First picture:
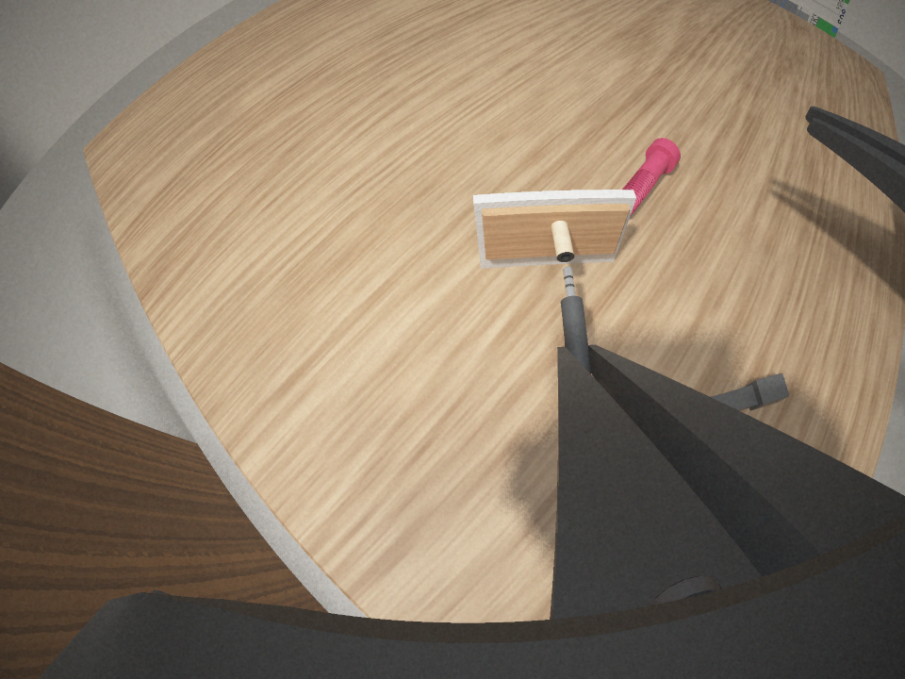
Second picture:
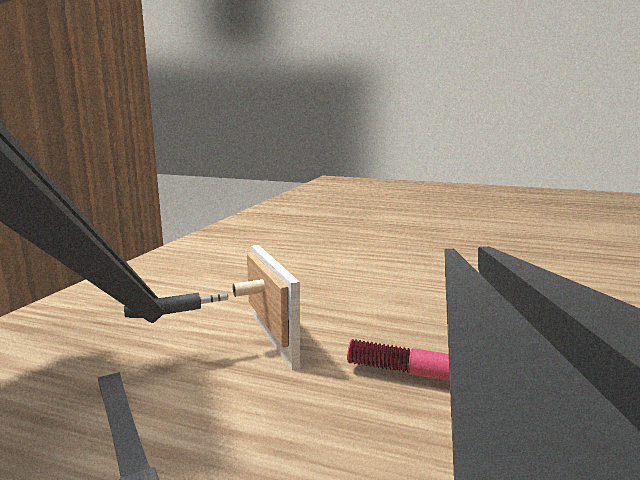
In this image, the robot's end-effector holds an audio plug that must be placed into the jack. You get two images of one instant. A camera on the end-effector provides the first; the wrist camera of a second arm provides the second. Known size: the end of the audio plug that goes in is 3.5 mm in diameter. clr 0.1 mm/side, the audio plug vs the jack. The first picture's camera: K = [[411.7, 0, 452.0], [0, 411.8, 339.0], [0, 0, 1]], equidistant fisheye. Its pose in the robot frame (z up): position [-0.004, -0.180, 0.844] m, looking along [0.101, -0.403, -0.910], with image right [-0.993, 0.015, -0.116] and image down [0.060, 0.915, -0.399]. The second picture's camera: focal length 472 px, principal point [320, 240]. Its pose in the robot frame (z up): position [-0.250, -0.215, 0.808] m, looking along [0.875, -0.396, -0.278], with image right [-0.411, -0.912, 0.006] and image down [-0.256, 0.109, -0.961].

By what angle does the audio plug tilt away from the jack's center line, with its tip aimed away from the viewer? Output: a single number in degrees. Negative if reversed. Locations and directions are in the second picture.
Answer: -2
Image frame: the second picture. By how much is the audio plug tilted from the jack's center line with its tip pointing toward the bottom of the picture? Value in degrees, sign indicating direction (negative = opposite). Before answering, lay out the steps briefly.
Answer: Tip at [228, 296]
30 mm back along its center line: [165, 305]
If it were straight, that would be at [165, 306]
The difference has a component of 0.5 px toward the top of the picture
At about 2.12 px/mm, that's 0.5 / 2.12 = 0.2 mm
Its tail end leans asin(0.2 / 30) = 0° that way
So: 0
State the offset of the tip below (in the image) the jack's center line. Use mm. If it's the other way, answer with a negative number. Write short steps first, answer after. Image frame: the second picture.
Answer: Tip at [228, 296], jack at [234, 290]
Gap along the axis ≈ 3.4 mm
Pushed straight in, it lands at [234, 295]
Its miss has a component of 5.1 px toward the bottom of the picture
Scale that way ≈ 2.01 px/mm
Offset = 5.1 / 2.01 = 2.5 mm
So: 2.5
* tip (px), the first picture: [567, 268]
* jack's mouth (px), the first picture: [565, 257]
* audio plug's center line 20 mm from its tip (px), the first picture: [573, 316]
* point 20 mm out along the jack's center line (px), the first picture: [573, 304]
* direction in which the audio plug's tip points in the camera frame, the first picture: [0.02, -0.92, 0.39]
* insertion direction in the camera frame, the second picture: [0.91, -0.11, 0.40]
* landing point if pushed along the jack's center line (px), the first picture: [565, 260]
